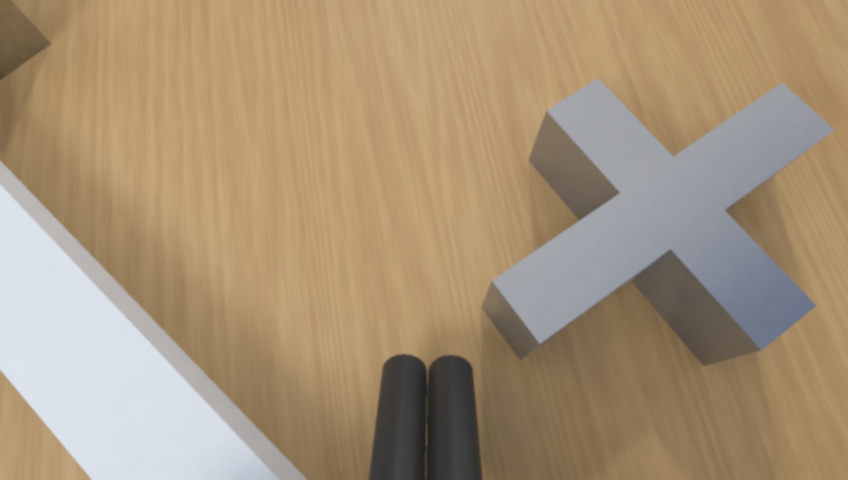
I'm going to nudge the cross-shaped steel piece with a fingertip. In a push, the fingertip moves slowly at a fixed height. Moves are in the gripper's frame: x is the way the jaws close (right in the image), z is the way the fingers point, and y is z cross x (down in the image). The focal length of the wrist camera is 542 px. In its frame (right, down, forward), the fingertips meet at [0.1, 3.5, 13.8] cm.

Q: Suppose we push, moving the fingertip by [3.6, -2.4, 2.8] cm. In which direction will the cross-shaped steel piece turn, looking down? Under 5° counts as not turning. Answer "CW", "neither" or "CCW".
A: CW

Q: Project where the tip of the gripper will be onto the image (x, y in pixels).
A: [558, 243]
